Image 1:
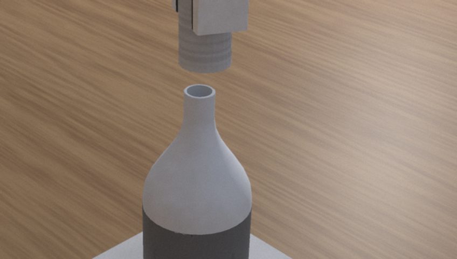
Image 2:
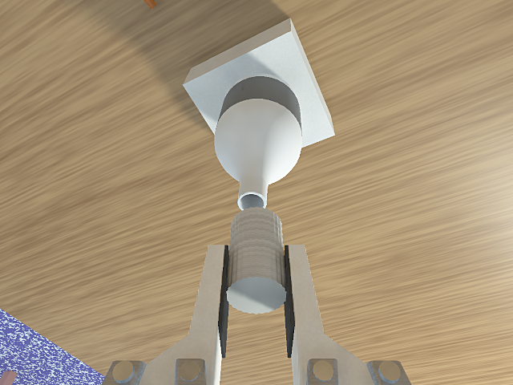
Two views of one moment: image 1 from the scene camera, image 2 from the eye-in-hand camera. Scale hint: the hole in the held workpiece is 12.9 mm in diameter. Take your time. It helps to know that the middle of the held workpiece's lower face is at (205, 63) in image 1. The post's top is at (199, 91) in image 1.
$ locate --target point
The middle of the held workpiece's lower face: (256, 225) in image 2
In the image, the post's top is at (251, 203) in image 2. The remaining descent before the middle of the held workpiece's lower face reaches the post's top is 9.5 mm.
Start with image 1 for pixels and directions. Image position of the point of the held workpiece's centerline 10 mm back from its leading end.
(205, 36)
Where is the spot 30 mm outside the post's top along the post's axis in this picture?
(201, 11)
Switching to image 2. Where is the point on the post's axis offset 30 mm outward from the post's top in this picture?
(245, 264)
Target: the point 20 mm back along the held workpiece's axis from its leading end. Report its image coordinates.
(256, 269)
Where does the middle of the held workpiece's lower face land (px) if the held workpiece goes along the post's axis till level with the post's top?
(257, 208)
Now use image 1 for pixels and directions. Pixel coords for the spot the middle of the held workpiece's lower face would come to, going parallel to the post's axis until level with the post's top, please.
(204, 87)
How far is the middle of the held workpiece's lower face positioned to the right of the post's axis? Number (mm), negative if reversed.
2
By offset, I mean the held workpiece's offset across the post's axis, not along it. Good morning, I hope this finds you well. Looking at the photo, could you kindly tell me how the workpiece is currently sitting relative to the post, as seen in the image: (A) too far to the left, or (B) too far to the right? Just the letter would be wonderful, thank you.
B
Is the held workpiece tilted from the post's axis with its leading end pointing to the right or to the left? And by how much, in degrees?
1 degree right
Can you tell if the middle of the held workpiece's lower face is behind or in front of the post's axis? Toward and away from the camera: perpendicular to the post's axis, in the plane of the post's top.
behind
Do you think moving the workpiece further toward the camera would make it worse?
No
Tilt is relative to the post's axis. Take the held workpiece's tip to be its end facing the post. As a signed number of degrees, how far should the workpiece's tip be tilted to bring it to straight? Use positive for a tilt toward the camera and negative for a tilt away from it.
-3°
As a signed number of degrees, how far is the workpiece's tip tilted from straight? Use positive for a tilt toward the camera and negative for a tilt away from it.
+3°
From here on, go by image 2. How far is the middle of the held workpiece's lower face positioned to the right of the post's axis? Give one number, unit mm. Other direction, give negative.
2
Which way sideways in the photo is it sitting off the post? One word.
right
